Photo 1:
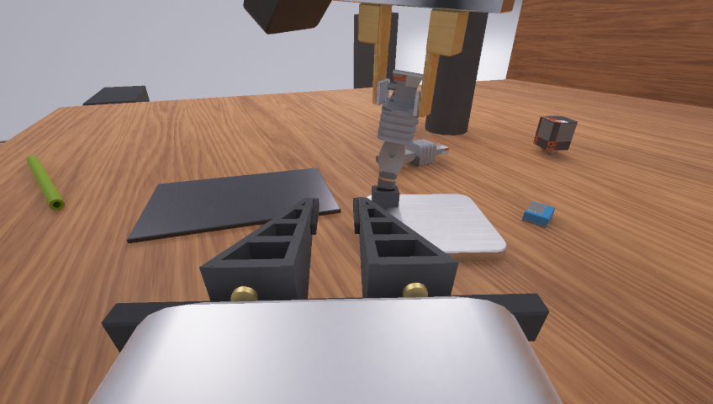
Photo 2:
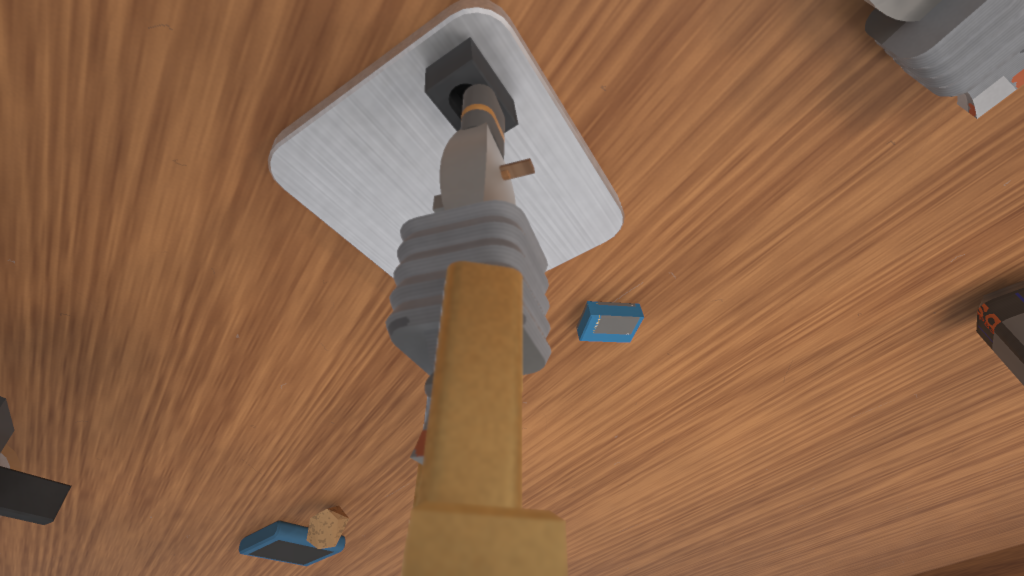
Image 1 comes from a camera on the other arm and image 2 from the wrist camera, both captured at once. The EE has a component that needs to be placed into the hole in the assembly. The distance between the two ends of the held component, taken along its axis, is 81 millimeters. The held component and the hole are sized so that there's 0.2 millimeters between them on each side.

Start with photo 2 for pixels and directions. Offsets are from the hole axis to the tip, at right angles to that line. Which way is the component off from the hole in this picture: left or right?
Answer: right
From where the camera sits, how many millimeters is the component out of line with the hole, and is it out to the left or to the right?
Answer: 3 mm, to the right
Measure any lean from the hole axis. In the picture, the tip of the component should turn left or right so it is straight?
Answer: left
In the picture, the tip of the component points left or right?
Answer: right
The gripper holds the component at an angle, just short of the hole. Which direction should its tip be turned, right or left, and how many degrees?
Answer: Left, 6 degrees
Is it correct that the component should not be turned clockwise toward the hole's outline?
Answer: Yes
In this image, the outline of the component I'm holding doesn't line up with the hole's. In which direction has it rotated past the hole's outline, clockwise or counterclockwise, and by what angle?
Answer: Clockwise, 13°.
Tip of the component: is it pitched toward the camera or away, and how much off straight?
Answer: Toward, 9°
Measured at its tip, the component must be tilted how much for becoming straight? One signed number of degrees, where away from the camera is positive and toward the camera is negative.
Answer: +9°
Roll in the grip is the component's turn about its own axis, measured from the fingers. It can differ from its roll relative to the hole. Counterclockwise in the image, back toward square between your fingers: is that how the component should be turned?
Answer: No
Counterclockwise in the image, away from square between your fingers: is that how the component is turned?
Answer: Yes
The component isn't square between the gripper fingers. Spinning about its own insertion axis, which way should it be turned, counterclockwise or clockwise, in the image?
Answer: clockwise
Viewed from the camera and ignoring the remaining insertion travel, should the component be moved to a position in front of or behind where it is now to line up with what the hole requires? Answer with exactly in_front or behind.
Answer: behind
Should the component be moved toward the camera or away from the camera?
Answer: away from the camera
